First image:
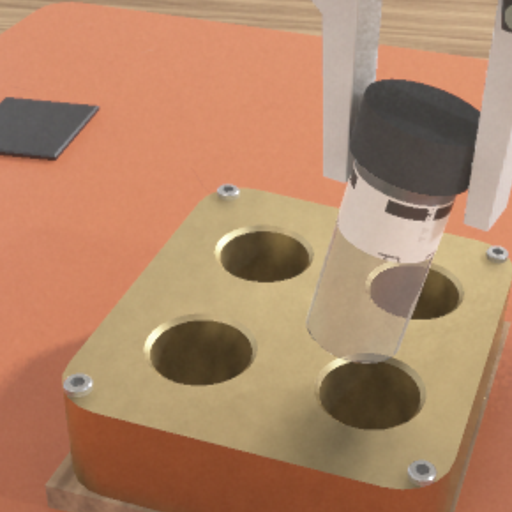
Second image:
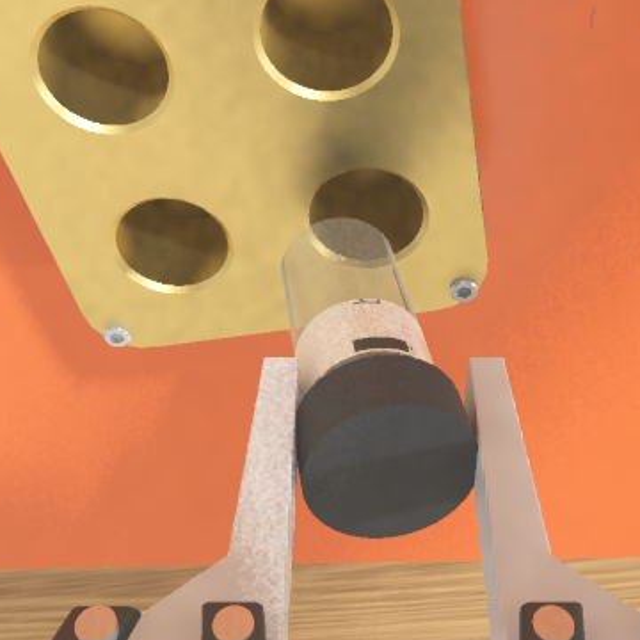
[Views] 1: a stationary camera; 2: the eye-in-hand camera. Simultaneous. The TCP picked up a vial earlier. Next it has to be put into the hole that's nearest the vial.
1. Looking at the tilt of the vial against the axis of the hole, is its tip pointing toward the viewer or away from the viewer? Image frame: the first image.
Toward
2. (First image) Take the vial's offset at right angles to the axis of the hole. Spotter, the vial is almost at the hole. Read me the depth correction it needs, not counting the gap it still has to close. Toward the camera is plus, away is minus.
+2.2 mm
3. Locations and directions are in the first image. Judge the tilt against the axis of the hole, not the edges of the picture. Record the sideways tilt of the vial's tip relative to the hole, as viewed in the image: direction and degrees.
Left, 11°
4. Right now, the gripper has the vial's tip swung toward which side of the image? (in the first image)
Left
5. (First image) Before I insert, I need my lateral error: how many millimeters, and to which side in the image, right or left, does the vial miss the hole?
5.0 mm, left
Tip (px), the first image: (352, 334)
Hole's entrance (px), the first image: (370, 390)
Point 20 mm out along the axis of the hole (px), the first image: (377, 318)
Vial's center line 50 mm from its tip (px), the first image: (422, 128)
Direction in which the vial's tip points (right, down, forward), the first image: [-0.32, 0.80, 0.52]
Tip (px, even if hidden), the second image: (336, 264)
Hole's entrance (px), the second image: (366, 219)
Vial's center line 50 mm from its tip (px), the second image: (387, 455)
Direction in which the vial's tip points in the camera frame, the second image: [-0.16, -0.55, 0.82]
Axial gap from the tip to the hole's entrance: 13.4 mm
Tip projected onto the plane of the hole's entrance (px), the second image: (337, 219)
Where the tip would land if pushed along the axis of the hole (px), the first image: (348, 381)
